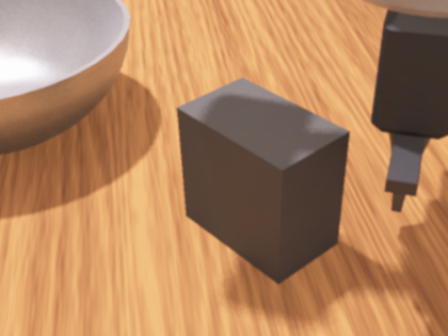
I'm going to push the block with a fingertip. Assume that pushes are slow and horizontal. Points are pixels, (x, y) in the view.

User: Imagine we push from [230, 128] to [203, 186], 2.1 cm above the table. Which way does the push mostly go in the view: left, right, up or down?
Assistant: down

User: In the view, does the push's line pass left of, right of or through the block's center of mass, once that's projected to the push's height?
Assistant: Left of it

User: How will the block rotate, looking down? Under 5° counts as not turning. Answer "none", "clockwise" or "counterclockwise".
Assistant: counterclockwise
